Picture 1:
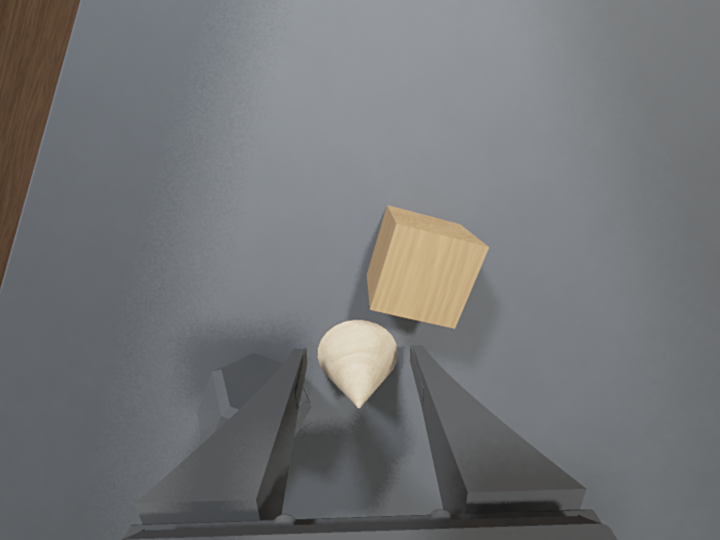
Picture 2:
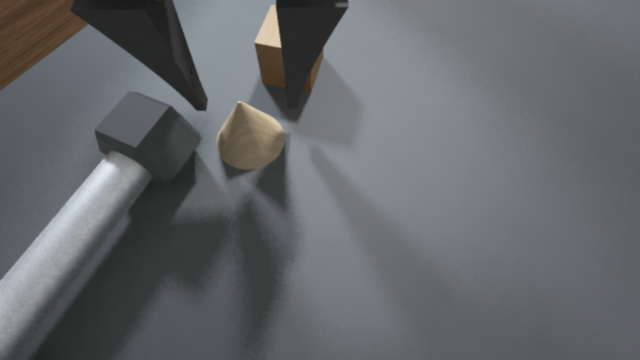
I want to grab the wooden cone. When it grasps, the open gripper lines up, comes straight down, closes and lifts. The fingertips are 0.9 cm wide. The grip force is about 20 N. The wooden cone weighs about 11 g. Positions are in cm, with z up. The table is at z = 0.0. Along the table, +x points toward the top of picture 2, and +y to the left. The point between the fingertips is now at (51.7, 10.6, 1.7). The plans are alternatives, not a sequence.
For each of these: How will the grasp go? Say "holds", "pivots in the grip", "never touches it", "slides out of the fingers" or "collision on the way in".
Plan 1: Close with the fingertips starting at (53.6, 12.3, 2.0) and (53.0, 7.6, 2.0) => never touches it
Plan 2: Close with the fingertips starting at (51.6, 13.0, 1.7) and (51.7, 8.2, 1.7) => slides out of the fingers
